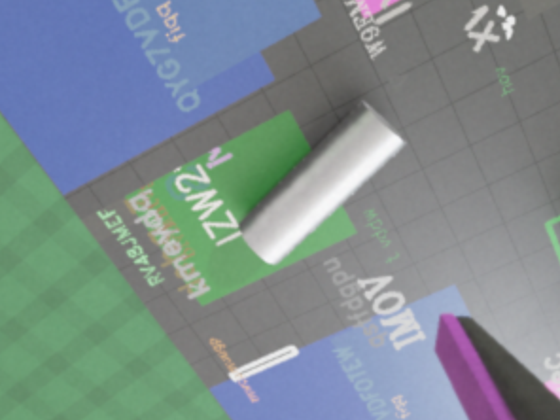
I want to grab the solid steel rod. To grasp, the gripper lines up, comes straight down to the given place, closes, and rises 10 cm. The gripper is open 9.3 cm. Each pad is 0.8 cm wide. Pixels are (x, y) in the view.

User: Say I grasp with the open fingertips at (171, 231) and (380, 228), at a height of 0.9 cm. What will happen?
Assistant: It slips out as the fingers close.
